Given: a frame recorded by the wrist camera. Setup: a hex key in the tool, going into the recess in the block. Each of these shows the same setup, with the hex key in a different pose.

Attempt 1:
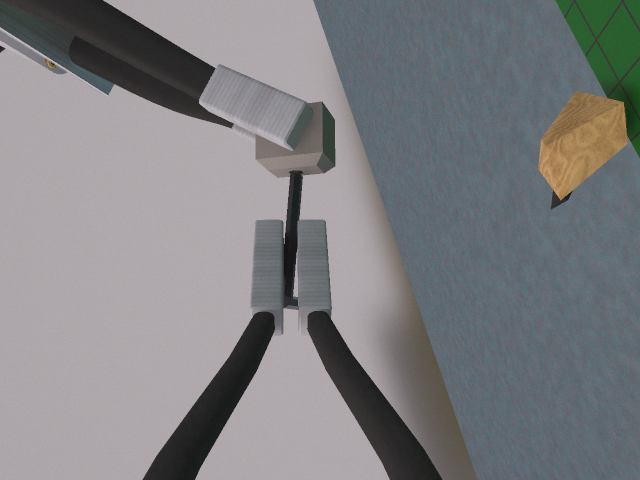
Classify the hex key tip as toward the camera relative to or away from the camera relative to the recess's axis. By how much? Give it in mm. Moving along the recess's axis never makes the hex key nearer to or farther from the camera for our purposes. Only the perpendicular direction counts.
Away, 1 mm
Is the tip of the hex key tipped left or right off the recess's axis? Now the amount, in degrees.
Right, 4.8°

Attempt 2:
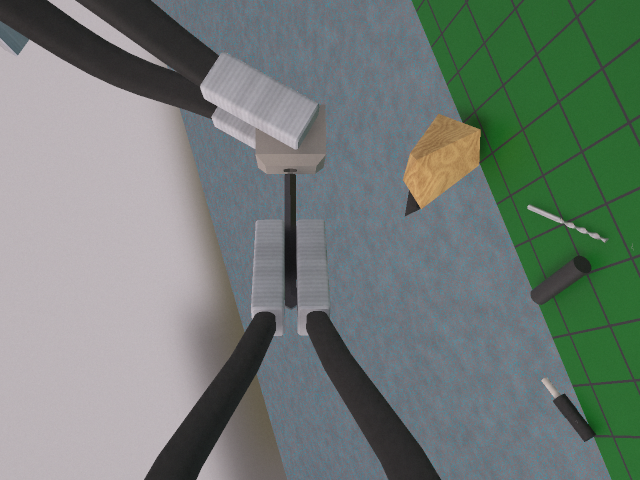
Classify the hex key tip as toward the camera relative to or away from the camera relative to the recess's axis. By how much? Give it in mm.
0 mm
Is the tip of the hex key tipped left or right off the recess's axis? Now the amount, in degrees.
0.0°

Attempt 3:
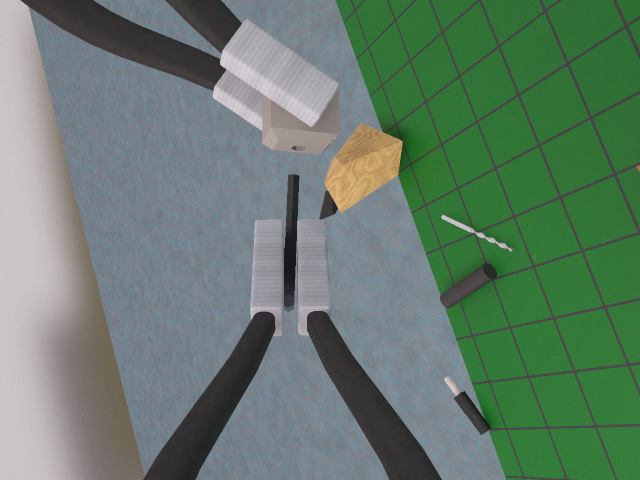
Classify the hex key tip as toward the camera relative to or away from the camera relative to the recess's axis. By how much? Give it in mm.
Away, 3 mm
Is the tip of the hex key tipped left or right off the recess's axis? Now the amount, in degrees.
Right, 1.9°

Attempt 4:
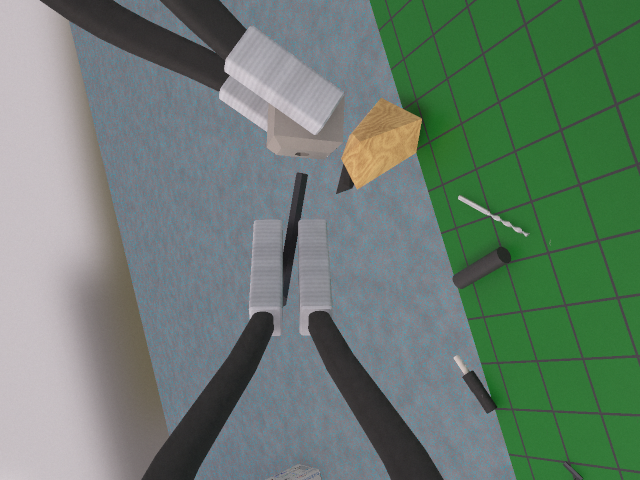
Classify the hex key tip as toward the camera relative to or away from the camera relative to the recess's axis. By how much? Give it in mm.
Toward, 2 mm
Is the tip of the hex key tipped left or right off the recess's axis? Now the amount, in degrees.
Right, 7.3°

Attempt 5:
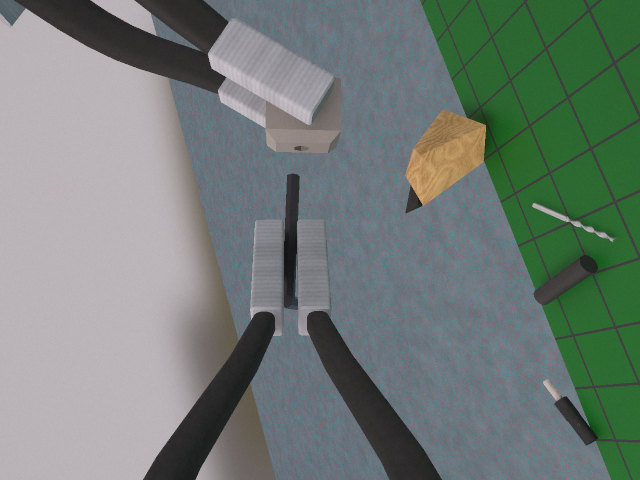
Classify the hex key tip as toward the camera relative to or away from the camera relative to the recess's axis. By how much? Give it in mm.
Away, 10 mm
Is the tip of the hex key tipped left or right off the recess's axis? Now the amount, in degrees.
Right, 1.7°

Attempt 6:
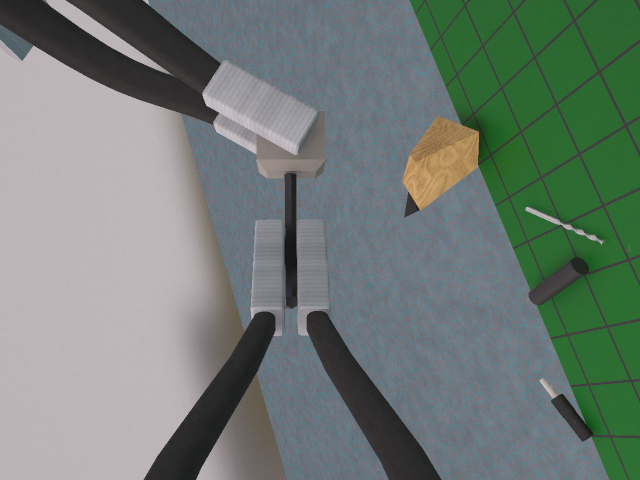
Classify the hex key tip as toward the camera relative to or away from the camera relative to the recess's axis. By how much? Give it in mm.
Toward, 4 mm
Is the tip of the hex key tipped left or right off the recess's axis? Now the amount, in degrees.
0.0°

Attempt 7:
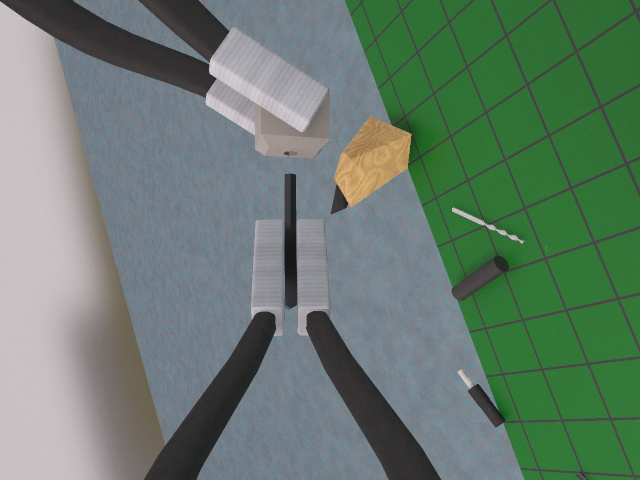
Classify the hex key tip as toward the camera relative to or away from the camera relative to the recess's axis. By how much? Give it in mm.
Away, 1 mm
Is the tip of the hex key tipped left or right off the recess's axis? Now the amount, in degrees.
0.0°

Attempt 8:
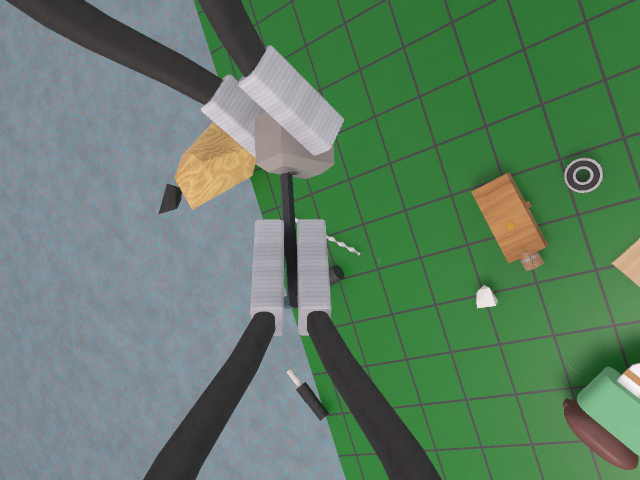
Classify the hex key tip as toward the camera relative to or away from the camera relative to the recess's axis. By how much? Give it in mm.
Toward, 5 mm
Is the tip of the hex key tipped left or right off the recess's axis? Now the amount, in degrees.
Left, 2.3°
